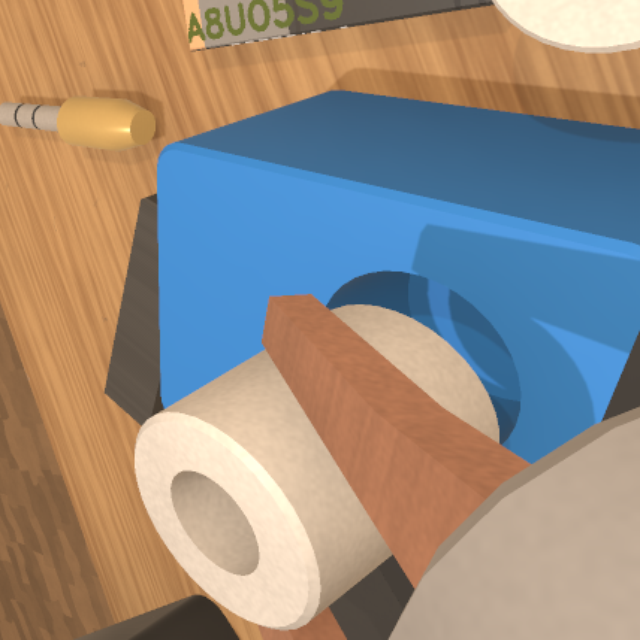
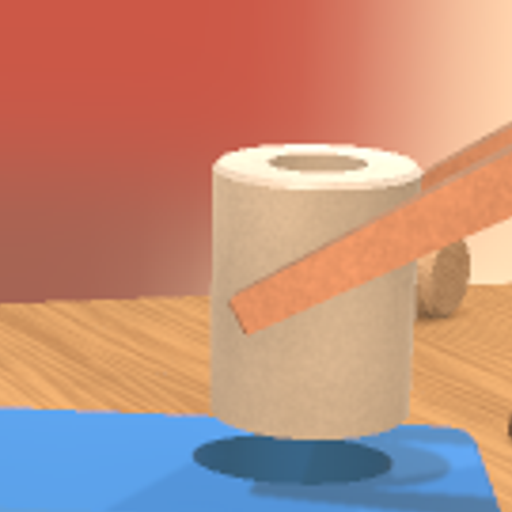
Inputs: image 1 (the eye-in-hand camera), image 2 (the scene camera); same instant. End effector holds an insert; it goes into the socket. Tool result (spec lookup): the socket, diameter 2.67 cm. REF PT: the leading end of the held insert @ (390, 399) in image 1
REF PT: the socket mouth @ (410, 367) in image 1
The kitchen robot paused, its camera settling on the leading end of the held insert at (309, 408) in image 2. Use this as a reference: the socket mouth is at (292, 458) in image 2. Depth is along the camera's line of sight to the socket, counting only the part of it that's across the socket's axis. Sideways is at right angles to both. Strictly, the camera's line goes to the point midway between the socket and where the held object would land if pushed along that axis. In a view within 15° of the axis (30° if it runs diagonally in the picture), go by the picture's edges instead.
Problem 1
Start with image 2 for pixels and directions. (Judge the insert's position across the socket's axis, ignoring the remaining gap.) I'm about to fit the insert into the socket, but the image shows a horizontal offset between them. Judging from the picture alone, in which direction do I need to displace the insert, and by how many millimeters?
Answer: Left, 1.9 mm.
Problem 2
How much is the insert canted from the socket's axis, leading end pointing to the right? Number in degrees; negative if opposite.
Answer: 1
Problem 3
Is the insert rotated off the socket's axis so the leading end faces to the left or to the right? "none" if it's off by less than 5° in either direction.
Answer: none
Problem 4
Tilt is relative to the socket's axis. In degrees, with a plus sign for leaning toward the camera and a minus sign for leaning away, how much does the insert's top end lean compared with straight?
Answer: +5°
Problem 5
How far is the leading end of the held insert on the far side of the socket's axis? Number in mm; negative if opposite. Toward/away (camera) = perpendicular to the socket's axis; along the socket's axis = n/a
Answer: -1.0
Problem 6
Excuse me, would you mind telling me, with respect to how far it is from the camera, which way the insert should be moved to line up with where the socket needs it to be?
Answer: Farther from the camera
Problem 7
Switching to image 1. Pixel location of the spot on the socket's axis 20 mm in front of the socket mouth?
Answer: (312, 425)
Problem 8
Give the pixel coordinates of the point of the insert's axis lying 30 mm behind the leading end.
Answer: (224, 514)
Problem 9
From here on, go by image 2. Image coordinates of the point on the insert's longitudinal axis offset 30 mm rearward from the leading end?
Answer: (317, 177)
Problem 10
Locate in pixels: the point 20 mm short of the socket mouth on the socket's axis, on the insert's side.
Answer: (300, 307)
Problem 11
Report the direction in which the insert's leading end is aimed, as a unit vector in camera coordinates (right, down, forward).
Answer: [-0.01, 0.91, 0.40]
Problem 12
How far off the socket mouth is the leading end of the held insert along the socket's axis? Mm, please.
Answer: 7.0 mm
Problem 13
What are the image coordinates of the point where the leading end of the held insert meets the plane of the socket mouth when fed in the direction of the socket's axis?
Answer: (306, 460)
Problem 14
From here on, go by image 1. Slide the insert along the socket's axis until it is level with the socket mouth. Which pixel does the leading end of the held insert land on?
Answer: (423, 379)
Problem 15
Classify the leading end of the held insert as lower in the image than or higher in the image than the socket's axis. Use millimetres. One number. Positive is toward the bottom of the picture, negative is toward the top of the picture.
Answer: 2.1
